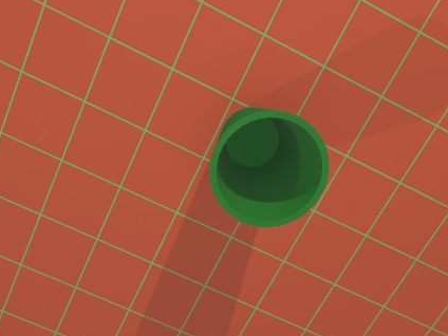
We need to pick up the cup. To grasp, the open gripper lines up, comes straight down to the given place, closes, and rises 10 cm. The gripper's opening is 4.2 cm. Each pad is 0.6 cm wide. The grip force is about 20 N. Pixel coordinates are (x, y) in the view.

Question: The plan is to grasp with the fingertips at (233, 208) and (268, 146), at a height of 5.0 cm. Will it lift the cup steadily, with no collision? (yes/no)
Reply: yes
